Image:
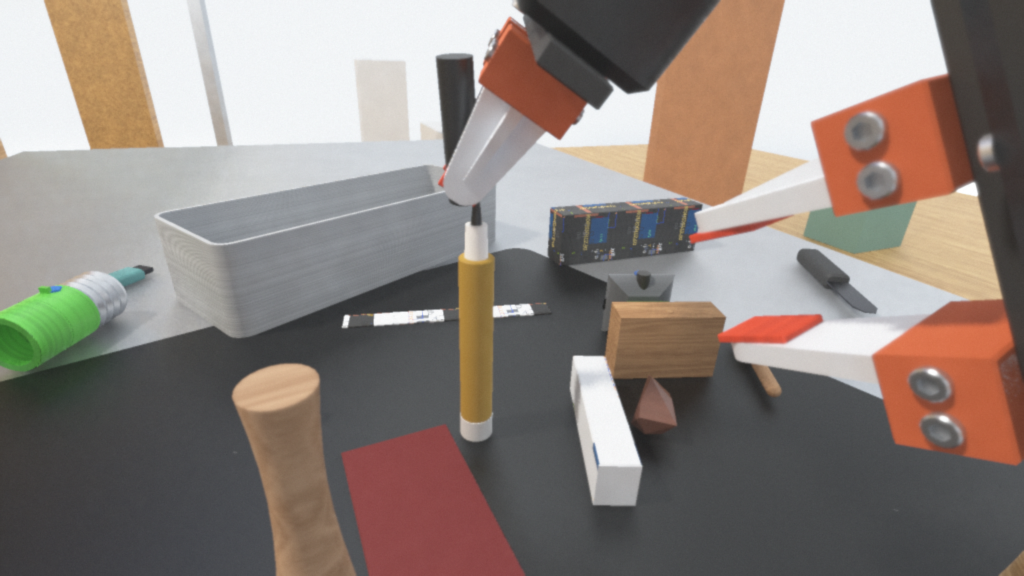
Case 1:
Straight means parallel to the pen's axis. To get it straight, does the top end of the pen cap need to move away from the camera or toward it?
Away

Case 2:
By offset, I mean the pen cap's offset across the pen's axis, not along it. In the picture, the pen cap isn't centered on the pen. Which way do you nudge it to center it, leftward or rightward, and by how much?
Rightward, 4.4 mm

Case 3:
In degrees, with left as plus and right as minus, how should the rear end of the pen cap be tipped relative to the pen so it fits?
-3.3°

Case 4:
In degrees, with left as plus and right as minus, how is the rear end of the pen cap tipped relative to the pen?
+3.3°

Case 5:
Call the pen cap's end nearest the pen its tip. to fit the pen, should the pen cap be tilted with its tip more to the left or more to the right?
left
